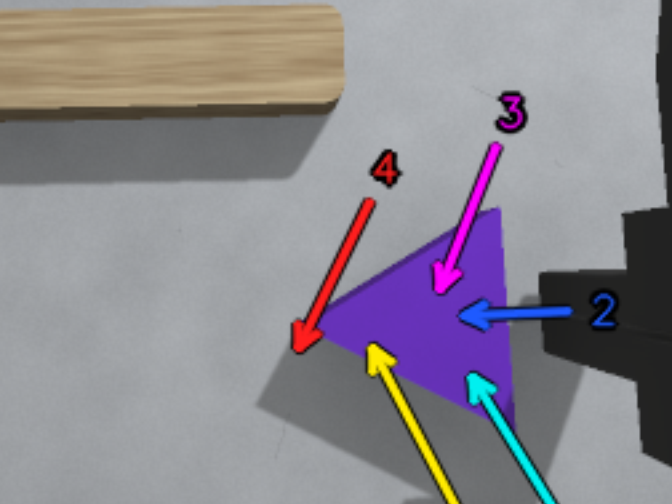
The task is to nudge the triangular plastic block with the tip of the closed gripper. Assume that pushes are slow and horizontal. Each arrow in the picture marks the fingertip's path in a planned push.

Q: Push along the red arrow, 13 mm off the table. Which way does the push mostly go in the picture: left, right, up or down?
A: down

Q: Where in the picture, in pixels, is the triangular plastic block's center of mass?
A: [431, 318]

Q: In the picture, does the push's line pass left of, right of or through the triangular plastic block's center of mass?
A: Left of it

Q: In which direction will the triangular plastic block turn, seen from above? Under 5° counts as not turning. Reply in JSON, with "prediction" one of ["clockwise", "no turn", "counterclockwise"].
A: {"prediction": "counterclockwise"}
